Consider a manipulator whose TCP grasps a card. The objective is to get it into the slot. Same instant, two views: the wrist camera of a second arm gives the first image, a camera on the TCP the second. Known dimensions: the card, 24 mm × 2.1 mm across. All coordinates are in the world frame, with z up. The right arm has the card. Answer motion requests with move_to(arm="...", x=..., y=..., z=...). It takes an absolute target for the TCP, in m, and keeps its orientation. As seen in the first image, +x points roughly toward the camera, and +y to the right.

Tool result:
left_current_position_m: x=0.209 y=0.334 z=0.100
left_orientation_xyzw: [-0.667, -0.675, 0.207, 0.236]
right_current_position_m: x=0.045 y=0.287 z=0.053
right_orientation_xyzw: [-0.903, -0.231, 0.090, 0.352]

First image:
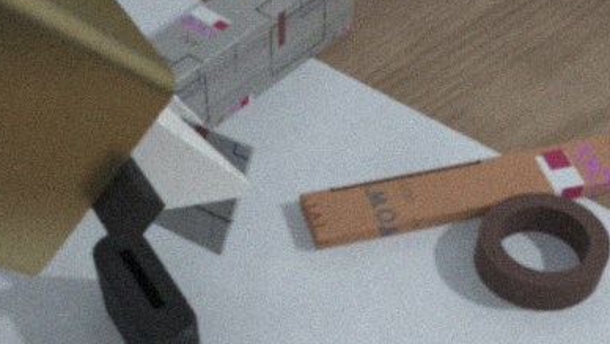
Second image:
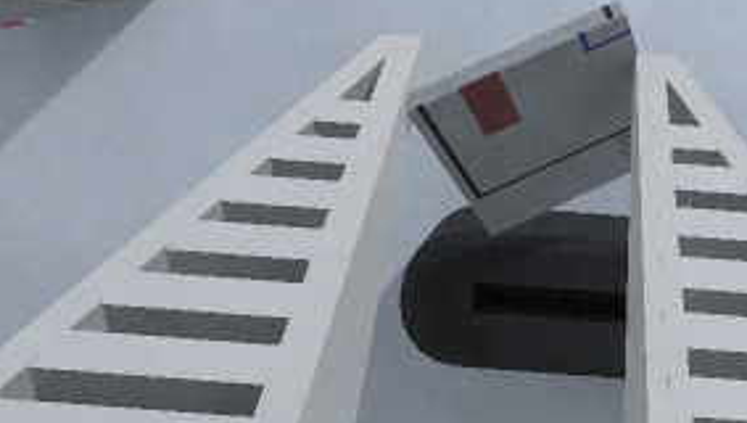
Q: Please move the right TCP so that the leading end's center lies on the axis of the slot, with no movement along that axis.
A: move_to(arm="right", x=0.053, y=0.273, z=0.053)
